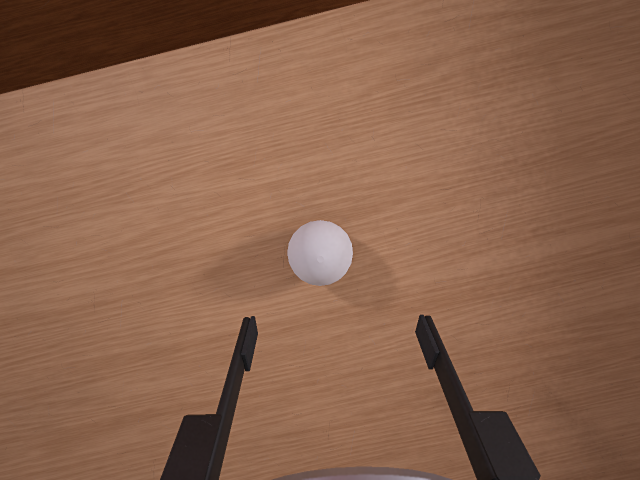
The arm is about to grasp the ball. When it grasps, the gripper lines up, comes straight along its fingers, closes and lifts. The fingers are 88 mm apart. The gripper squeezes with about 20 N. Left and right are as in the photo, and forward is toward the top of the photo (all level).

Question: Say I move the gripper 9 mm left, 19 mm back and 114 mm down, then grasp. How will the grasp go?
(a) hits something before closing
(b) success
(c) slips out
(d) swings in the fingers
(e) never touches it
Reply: e

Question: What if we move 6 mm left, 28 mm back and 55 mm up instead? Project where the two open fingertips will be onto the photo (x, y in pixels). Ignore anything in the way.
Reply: (210, 462) and (450, 459)

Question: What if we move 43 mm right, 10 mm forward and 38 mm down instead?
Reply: (331, 286) and (460, 284)

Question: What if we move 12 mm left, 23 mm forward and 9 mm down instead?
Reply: (237, 279) and (391, 277)

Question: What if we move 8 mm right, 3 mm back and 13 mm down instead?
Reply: (275, 319) and (422, 318)

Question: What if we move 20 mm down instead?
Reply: (263, 310) and (405, 309)

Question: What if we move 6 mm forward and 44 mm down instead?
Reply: (270, 289) and (395, 288)

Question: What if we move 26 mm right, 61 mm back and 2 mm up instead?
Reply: (304, 428) and (458, 426)

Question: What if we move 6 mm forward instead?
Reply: (256, 314) and (417, 313)
